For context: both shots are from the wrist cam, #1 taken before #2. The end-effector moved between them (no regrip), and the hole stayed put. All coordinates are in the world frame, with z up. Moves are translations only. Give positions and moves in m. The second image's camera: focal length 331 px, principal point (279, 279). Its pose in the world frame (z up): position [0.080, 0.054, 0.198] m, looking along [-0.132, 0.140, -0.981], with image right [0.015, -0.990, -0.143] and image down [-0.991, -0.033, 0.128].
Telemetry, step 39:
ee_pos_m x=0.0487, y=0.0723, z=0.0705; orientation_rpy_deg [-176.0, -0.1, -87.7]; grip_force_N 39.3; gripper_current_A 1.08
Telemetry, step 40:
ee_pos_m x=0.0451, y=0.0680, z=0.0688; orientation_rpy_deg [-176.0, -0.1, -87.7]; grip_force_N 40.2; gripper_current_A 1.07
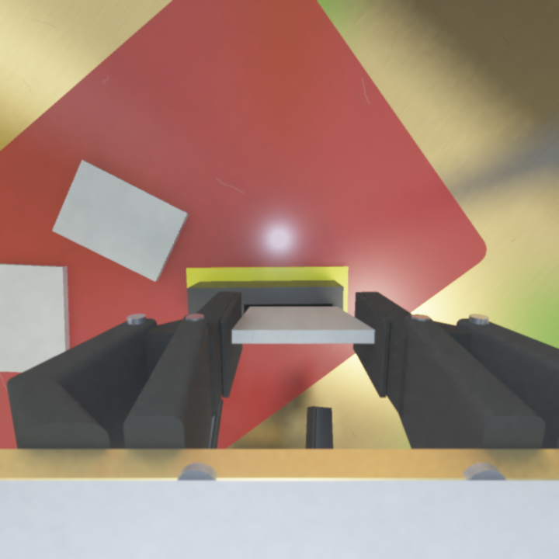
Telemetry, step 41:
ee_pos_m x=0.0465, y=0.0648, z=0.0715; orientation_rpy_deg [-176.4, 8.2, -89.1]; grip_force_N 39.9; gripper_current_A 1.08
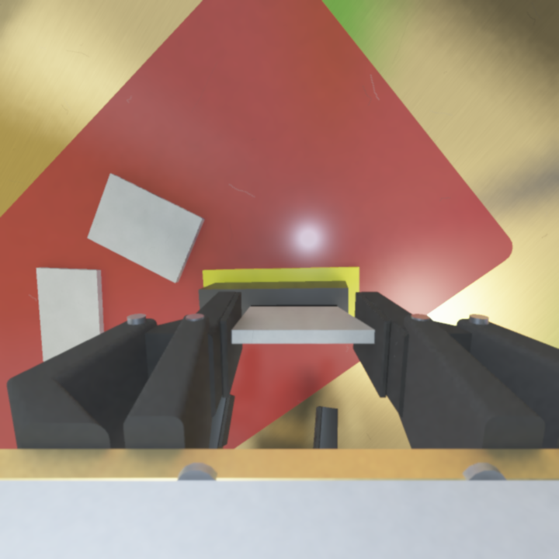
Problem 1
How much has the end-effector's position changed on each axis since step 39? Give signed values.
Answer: x=-0.0022, y=-0.0075, z=0.0010
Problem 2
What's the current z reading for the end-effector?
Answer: 0.0715
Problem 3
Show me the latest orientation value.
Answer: [-176.4, 8.2, -89.1]
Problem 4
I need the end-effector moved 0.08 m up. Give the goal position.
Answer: x=0.0465, y=0.0648, z=0.1515
